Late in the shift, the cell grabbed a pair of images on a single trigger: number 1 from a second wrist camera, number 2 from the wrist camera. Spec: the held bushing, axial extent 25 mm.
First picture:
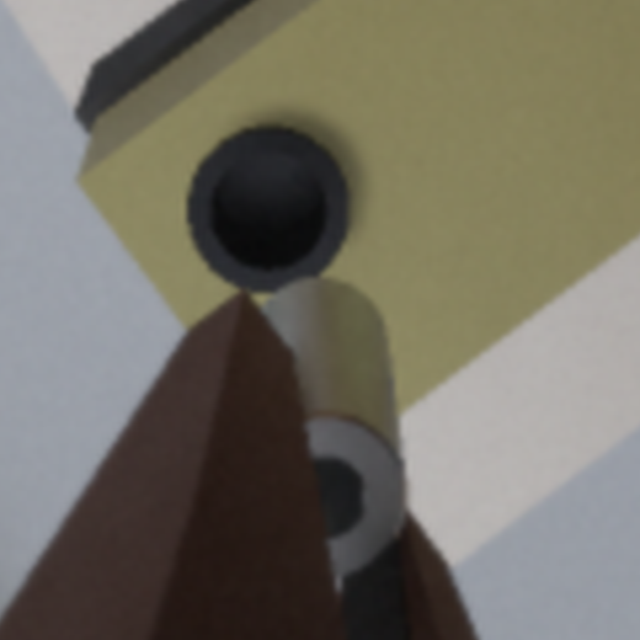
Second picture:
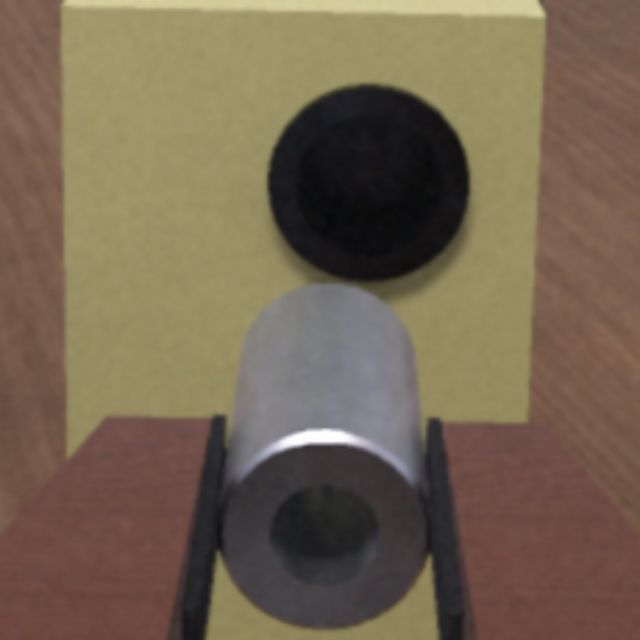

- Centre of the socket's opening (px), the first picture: [268, 211]
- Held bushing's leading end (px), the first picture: [319, 347]
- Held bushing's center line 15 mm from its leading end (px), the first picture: [322, 431]
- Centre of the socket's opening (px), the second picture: [368, 186]
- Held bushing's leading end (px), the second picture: [327, 367]
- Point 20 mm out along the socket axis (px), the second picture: [371, 265]
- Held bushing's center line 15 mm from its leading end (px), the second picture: [326, 460]
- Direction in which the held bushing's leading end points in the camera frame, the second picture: [-0.01, -0.23, 0.97]
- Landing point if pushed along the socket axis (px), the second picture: [332, 224]
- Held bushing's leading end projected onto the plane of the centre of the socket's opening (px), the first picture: [311, 215]
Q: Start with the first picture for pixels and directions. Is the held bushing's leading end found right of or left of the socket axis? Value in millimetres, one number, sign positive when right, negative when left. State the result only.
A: 4.4
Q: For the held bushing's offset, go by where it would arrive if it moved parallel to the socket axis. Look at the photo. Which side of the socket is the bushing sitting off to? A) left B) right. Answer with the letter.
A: B
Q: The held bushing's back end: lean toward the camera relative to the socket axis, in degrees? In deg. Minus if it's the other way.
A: 0
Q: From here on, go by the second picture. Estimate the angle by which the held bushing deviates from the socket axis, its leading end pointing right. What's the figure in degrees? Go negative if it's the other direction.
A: 0
